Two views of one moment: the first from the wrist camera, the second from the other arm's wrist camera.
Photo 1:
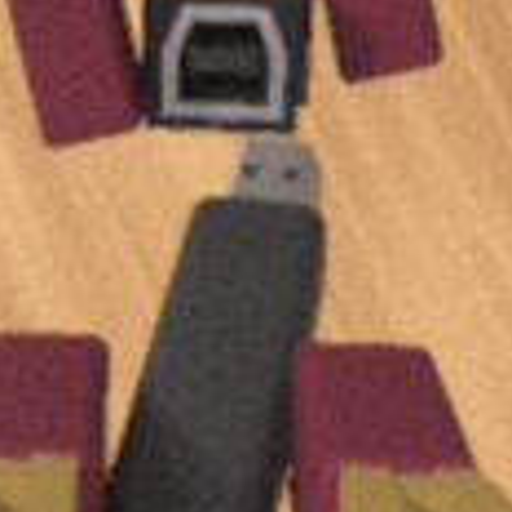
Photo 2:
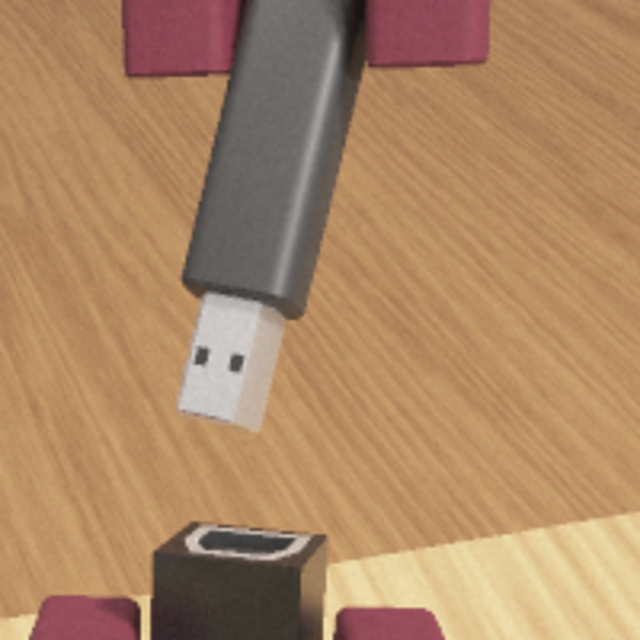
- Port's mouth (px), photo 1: (223, 62)
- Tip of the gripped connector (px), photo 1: (278, 173)
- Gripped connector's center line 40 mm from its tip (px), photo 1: (201, 470)
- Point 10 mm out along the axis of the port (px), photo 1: (221, 91)
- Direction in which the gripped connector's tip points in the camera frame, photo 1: [0.22, -0.56, 0.80]
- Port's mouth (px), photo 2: (243, 543)
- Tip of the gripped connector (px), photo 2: (213, 421)
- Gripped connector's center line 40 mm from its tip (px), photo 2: (308, 25)
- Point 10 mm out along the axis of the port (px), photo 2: (248, 439)
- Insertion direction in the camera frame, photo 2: [-0.03, 0.97, 0.24]
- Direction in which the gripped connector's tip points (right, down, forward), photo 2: [-0.23, 0.97, 0.03]
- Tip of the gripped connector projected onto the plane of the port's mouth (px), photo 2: (209, 522)
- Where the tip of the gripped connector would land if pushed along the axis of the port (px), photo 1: (277, 139)

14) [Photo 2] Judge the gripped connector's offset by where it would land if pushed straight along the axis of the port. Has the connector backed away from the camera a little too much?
Yes

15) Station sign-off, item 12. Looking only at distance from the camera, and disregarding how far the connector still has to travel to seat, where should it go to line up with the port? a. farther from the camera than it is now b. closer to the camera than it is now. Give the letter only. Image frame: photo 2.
b

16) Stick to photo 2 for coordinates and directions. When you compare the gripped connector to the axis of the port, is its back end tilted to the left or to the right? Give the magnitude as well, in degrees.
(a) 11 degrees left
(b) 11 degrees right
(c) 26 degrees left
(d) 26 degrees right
b

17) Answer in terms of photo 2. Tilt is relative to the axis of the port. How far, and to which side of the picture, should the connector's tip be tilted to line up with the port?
11° to the right

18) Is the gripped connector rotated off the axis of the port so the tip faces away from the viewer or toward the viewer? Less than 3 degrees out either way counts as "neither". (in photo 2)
Toward

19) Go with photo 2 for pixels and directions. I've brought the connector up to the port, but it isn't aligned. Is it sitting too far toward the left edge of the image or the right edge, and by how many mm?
The left edge, 3.4 mm

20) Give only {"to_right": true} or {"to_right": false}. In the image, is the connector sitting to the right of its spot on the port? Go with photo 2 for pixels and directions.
{"to_right": false}
